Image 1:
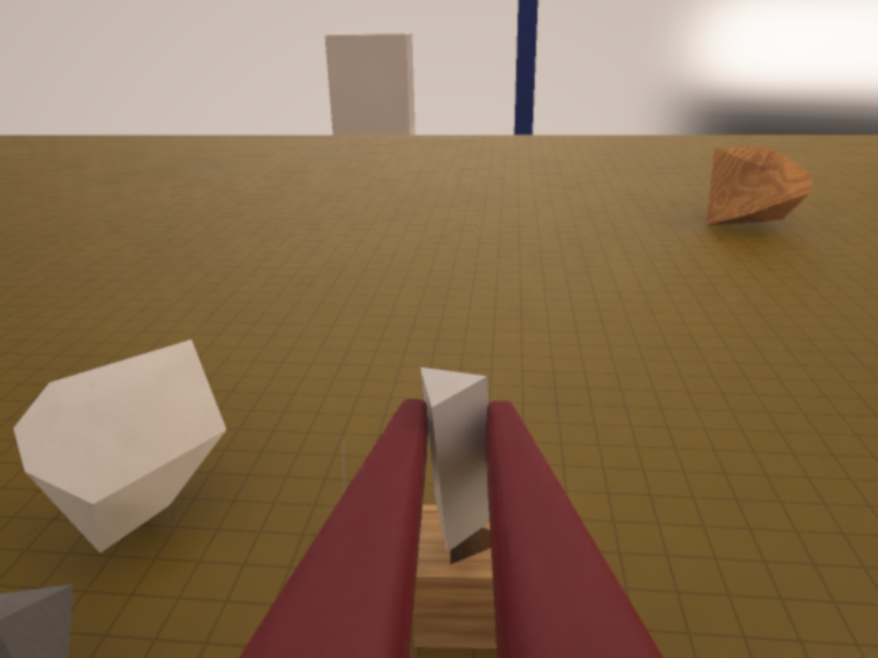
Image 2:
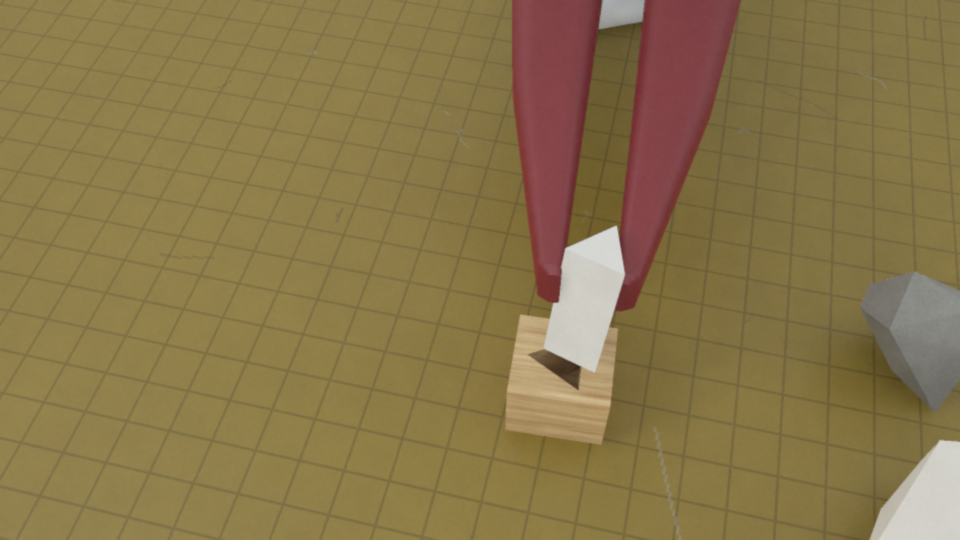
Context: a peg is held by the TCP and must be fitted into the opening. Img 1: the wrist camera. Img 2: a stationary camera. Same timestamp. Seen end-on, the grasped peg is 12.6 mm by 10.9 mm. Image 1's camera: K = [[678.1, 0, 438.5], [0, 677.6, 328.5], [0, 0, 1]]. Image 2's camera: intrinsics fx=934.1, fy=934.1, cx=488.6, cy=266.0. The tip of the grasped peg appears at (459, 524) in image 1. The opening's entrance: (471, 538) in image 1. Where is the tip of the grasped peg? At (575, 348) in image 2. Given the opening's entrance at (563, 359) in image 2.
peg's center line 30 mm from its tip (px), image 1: (448, 403)
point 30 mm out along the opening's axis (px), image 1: (471, 413)
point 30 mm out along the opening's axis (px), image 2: (574, 285)
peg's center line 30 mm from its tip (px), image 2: (598, 263)
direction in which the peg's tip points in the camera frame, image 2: [-0.08, 0.63, 0.77]
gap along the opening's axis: 4.3 mm
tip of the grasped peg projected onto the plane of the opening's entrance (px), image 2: (574, 358)
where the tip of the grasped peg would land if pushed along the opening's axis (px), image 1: (459, 541)

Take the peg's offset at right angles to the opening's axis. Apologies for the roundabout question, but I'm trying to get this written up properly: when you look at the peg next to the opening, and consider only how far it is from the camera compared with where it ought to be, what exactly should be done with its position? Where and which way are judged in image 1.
Move it farther from the camera

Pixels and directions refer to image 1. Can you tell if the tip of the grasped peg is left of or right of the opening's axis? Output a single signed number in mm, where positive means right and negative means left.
-2.3

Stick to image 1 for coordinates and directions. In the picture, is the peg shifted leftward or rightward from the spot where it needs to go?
It's shifted leftward.

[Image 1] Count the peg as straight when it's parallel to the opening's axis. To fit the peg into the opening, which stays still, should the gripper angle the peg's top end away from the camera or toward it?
Angle the top end 5 degrees away from the camera.

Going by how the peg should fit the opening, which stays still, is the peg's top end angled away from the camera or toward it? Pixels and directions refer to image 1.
The top end is angled 5 degrees toward the camera.

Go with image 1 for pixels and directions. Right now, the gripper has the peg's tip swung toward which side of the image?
Right

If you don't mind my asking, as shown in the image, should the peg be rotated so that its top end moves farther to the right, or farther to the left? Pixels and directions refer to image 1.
Its top end should move 4° farther to the right.

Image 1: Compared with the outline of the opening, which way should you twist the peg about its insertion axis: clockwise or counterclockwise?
Twist it clockwise.

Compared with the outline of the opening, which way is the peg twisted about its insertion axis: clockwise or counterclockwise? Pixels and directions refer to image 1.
It's twisted counterclockwise.

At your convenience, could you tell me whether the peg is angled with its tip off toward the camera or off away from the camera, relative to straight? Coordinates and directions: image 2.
Toward

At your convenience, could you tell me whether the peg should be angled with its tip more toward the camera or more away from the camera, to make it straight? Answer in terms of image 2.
Away
